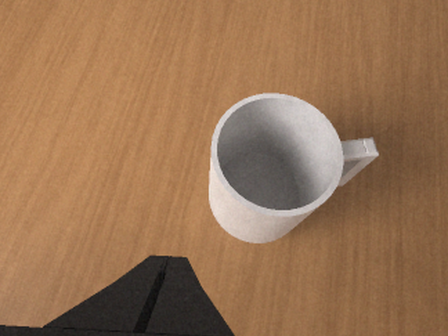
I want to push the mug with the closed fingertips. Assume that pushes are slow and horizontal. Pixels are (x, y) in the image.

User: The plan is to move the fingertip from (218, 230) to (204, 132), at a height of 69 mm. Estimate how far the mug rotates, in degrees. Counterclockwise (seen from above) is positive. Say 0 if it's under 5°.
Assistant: -39
